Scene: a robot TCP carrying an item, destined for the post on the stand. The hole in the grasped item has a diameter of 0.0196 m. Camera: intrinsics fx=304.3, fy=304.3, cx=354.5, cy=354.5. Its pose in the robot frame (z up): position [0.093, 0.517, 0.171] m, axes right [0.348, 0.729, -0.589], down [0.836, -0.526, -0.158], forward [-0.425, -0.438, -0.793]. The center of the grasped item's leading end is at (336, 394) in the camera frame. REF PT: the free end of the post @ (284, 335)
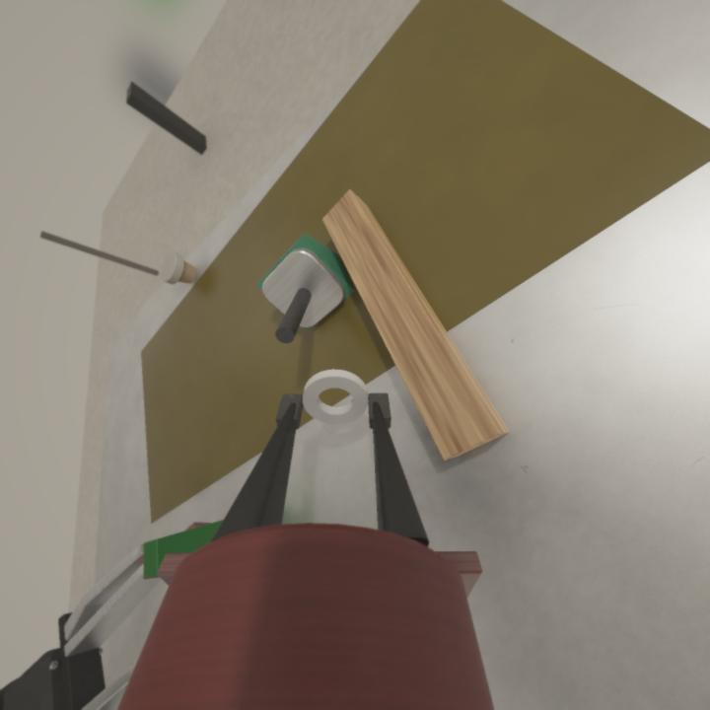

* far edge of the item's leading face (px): (327, 415)
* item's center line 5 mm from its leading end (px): (335, 400)
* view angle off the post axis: 36.0°
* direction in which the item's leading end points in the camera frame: [0.00, -0.58, 0.82]
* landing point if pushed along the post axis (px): (340, 365)
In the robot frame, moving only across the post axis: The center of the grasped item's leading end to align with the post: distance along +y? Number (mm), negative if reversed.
-9.6
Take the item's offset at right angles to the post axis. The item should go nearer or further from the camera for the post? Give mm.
Nearer, 9.2 mm.
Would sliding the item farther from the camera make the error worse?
Yes
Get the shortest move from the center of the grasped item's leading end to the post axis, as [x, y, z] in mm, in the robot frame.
[-21.6, -9.6, 29.7]
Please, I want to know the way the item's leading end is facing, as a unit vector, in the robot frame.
[-0.83, -0.05, -0.56]
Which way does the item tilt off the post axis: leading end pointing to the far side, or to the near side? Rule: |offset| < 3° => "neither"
neither
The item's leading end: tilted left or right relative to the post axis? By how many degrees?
3.5° left
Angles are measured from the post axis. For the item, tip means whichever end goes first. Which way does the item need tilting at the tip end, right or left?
Right
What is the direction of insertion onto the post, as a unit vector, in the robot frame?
[-0.81, 0.00, -0.59]
